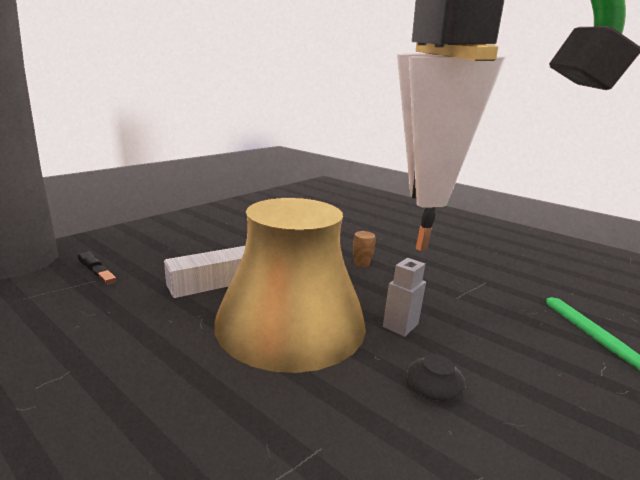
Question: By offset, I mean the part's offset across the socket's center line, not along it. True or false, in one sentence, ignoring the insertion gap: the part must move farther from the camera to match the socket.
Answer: False, it must not move farther from the camera.

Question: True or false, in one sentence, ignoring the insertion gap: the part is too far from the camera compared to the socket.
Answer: True, it is too far from the camera.

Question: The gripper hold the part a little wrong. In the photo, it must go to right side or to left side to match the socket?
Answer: Left side

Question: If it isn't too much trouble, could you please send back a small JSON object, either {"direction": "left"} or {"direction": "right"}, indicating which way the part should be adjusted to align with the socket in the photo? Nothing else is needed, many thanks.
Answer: {"direction": "left"}

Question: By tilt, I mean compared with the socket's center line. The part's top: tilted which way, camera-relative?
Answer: Away from the camera.

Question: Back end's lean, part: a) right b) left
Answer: a

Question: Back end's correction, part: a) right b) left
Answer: b
